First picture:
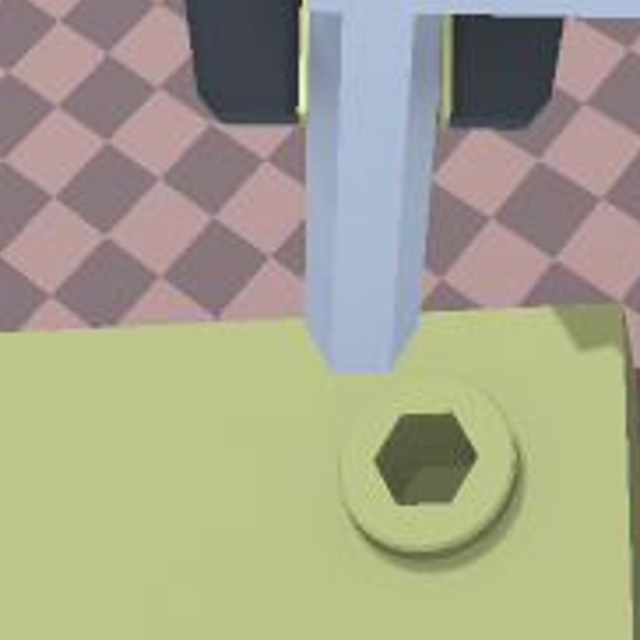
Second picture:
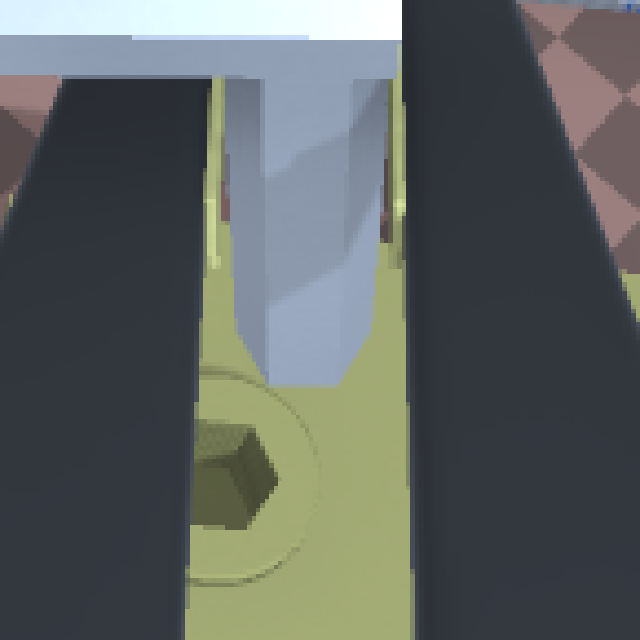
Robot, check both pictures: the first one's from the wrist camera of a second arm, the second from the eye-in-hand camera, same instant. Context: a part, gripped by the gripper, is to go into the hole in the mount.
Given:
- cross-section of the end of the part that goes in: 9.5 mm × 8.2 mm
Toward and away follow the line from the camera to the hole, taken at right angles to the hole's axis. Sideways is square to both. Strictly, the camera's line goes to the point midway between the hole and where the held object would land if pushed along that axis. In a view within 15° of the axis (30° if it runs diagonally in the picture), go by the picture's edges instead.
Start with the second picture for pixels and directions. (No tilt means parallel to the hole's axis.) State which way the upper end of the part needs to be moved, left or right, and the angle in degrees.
Right, 10 degrees
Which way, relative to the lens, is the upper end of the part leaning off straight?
Toward the lens
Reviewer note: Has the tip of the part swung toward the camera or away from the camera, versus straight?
The tip has swung 6° away from the camera.
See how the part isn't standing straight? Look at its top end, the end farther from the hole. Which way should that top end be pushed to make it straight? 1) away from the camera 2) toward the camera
1
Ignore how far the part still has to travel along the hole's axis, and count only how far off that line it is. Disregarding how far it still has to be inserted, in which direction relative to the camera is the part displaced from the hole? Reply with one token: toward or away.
away
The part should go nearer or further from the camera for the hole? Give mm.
Nearer, 1.9 mm.
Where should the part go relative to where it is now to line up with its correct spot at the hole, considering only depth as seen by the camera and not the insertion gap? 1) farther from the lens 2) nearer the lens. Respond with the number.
2
